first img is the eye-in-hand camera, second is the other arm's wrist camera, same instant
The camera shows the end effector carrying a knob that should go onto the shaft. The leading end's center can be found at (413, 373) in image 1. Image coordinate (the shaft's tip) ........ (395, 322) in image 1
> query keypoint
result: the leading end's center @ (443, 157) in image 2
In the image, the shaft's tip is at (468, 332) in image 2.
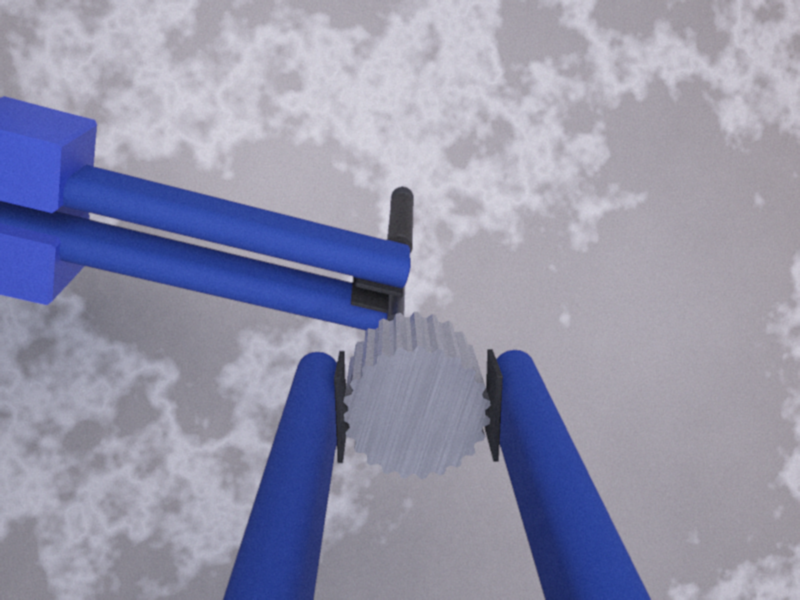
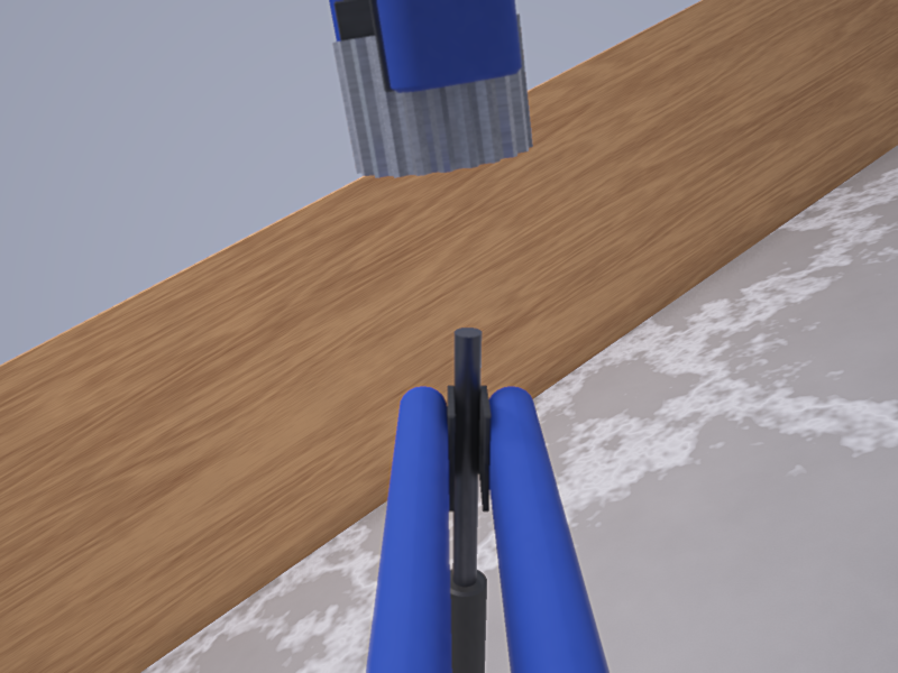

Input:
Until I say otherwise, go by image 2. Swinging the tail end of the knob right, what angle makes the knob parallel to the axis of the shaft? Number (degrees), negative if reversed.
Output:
8
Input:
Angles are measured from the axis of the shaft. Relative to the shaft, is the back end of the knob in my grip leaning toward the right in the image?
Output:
No
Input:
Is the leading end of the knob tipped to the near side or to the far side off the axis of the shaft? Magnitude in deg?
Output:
far side, 1°
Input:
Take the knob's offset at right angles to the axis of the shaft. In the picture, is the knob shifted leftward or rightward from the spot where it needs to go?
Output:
It's shifted leftward.
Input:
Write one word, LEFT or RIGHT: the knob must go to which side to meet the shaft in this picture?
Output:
RIGHT
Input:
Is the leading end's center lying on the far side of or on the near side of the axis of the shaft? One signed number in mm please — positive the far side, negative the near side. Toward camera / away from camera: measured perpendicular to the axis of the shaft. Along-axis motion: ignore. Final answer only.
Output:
4
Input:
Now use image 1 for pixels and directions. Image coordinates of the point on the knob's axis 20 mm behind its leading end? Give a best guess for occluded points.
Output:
(416, 412)
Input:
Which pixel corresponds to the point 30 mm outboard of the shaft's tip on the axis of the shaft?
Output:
(391, 381)
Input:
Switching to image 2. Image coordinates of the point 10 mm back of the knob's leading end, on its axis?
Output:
(435, 97)
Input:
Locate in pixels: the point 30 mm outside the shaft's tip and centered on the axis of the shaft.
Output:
(470, 166)
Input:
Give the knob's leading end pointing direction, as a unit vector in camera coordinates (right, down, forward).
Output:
[0.14, 0.92, 0.37]
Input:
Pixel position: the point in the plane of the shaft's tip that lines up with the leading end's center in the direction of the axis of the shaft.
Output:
(443, 324)
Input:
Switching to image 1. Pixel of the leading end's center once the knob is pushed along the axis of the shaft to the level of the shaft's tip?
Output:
(413, 312)
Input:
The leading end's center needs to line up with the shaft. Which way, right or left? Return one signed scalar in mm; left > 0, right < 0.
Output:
5
